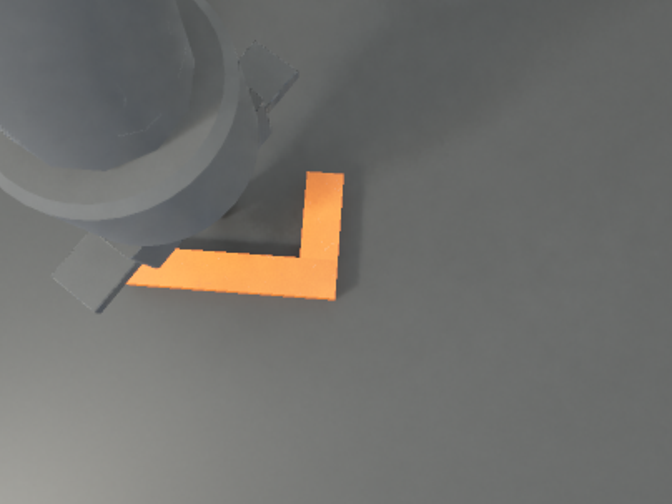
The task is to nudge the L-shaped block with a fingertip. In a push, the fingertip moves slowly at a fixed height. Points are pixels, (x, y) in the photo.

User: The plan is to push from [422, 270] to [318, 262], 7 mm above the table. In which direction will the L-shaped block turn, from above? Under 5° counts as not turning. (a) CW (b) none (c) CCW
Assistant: b
